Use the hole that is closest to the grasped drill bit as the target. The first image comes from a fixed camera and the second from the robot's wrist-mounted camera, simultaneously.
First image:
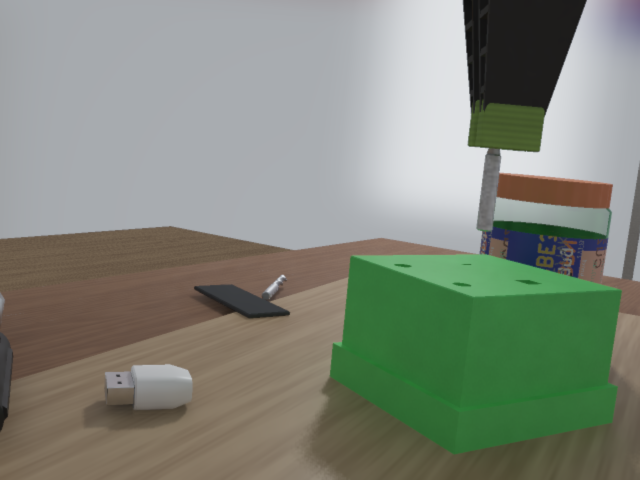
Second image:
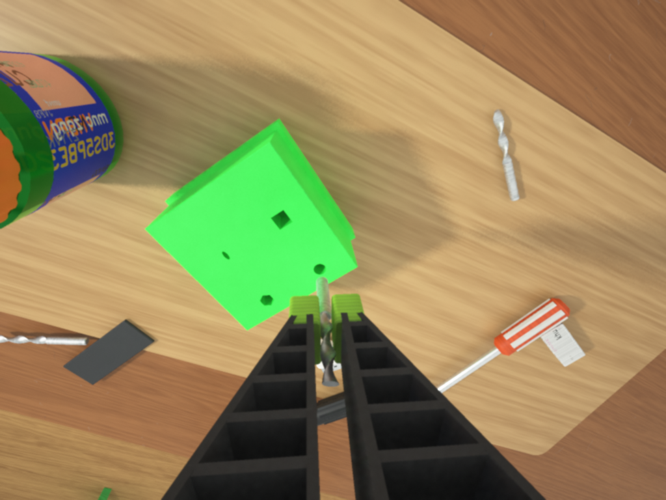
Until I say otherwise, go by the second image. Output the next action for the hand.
Shift the grasped drill bit 1 mm to the left and 5 mm away from the viewer. Then push it straight in.
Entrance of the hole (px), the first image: (461, 284)
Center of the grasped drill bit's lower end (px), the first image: (484, 230)
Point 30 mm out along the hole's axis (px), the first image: (472, 197)
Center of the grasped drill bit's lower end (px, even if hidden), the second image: (322, 281)
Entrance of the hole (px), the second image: (319, 269)
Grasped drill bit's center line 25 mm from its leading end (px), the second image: (324, 316)
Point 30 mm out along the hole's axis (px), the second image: (322, 304)
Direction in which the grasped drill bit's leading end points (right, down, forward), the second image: [-0.07, -0.46, 0.89]
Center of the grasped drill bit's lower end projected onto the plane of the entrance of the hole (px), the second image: (320, 260)
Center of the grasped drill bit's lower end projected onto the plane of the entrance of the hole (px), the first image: (477, 286)
